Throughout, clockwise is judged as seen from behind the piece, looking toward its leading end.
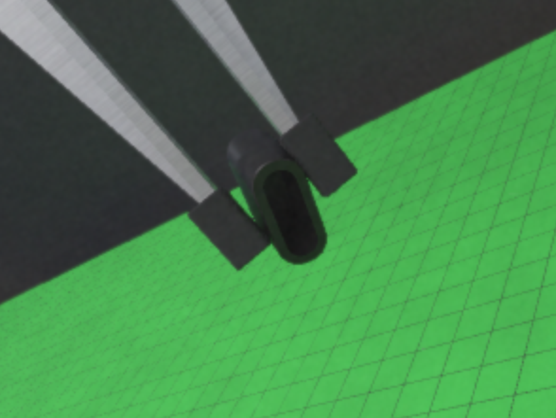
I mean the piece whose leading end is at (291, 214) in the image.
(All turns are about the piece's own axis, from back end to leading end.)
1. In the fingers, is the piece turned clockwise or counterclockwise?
counterclockwise
